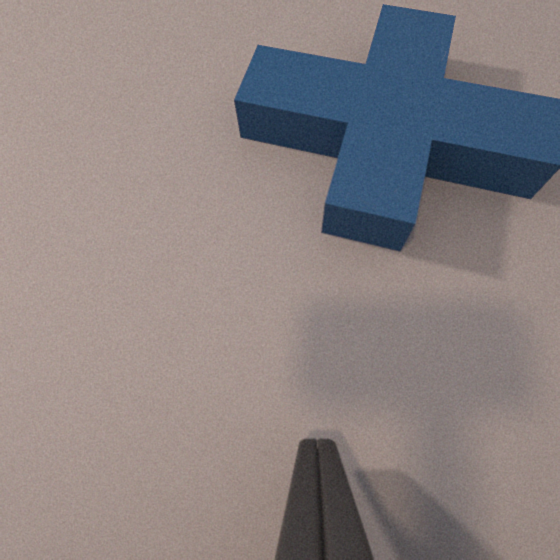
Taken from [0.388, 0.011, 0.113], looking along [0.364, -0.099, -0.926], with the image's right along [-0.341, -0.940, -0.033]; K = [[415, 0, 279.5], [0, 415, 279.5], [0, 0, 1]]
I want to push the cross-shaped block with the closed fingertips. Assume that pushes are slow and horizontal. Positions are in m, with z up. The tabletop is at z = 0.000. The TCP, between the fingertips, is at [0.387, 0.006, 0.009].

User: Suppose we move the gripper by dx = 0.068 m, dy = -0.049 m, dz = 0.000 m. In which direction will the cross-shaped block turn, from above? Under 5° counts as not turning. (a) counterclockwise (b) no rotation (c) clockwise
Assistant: b
